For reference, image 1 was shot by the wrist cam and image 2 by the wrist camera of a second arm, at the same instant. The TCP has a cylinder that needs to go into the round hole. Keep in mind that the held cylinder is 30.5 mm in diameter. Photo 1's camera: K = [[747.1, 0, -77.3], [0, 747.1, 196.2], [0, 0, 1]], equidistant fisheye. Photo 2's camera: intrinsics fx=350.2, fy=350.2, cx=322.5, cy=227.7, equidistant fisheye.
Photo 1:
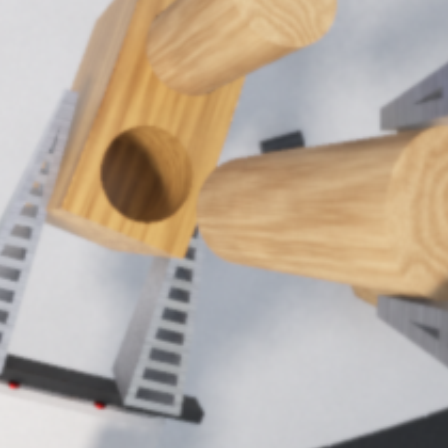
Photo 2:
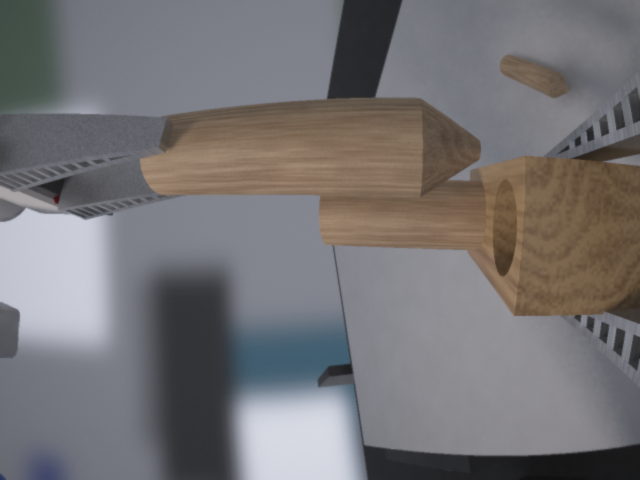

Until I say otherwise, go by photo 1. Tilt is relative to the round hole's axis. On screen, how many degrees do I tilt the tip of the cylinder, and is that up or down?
2°, down
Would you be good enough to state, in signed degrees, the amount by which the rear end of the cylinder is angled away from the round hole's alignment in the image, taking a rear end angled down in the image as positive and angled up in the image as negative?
+2°
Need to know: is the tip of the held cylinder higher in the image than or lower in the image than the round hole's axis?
Lower
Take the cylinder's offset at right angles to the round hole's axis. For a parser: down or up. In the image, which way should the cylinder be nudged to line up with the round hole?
up
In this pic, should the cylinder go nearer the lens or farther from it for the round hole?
Nearer
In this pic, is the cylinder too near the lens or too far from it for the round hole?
Too far
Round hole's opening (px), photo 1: (147, 174)
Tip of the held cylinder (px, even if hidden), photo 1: (220, 210)
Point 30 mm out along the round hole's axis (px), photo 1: (179, 166)
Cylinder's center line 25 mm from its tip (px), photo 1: (254, 211)
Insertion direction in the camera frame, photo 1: [0.00, 0.04, 1.00]
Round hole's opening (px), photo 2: (503, 227)
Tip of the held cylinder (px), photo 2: (478, 149)
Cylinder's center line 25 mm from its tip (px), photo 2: (398, 147)
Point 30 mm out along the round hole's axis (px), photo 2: (411, 224)
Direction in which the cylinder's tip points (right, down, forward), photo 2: [0.97, 0.04, -0.23]
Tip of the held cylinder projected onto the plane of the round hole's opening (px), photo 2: (507, 151)
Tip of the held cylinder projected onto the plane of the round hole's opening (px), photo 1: (209, 211)
